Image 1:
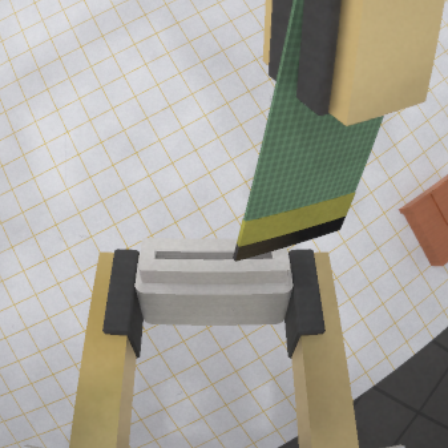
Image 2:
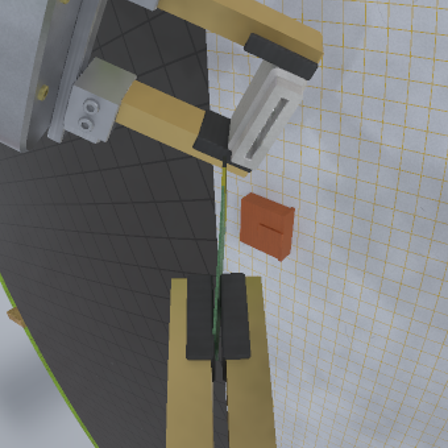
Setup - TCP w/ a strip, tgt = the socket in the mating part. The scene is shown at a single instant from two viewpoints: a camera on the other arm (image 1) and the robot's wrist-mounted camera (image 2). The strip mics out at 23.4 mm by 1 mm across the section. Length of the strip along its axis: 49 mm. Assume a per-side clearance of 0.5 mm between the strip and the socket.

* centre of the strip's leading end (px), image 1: [290, 243]
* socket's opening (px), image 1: [214, 254]
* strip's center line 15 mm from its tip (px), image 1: [311, 183]
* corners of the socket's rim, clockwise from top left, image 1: [156, 250], [271, 250], [272, 257], [155, 257]
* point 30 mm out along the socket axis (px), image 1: [214, 150]
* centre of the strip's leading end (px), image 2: [225, 181]
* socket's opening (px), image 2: [265, 130]
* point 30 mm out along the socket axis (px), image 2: [264, 206]
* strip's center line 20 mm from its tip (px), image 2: [221, 242]
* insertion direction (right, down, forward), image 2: [0.09, -0.56, 0.82]
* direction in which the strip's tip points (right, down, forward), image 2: [0.06, -0.69, 0.72]
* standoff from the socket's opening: 11.3 mm
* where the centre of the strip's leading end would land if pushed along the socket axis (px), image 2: [228, 156]
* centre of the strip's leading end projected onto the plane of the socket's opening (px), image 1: [283, 276]
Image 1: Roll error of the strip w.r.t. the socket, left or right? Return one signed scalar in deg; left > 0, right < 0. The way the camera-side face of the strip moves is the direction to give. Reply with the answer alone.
-24
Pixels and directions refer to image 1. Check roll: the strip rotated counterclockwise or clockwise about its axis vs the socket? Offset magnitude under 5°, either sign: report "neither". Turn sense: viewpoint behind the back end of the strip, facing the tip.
counterclockwise
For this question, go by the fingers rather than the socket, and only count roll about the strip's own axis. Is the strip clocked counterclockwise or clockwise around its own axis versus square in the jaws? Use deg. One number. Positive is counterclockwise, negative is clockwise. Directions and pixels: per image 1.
+1
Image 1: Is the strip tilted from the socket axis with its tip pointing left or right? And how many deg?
7° left
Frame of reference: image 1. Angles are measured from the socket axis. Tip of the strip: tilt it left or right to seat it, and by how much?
Right by 7°
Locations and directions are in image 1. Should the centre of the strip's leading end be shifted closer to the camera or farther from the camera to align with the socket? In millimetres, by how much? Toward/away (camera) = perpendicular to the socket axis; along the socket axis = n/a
4.0 mm farther
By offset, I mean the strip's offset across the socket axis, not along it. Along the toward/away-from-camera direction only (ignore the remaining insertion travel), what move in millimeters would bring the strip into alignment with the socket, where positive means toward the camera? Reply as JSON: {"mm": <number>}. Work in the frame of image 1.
{"mm": -4.0}
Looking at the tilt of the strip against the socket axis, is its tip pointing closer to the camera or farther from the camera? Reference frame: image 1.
closer
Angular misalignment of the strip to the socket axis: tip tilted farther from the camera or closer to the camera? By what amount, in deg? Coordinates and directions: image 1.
7° closer
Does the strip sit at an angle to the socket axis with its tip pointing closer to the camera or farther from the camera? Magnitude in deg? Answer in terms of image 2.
9° closer
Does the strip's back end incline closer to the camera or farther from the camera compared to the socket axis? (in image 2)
farther
